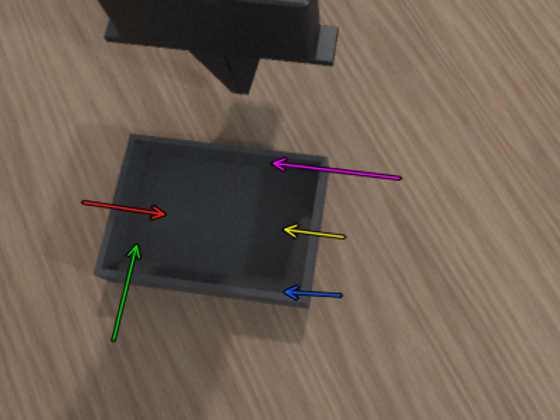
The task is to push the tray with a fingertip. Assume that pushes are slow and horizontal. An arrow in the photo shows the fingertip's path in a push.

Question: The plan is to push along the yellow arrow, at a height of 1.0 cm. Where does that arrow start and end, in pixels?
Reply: From (343, 237) to (285, 229)

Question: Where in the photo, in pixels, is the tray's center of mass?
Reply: (219, 221)

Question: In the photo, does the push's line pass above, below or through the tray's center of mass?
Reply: Through it

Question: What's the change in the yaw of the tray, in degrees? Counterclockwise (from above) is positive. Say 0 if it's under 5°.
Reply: 0
